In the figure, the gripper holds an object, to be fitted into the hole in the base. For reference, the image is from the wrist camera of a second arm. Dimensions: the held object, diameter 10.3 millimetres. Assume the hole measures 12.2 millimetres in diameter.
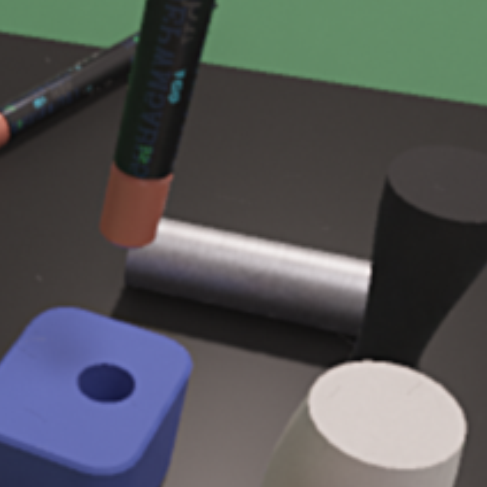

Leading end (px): (126, 235)
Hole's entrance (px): (106, 383)
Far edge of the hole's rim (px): (108, 363)
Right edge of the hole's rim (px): (135, 386)
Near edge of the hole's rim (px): (103, 403)
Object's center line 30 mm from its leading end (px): (167, 60)
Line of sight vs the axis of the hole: 48.8°
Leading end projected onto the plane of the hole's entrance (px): (107, 383)
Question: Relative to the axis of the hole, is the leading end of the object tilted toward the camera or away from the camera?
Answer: Toward
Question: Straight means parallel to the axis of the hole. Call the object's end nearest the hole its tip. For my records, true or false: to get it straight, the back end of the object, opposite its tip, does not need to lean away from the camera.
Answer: True
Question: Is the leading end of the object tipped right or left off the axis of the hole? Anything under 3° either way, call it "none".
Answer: Left
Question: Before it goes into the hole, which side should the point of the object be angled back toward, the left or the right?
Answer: It should be angled back toward the right.
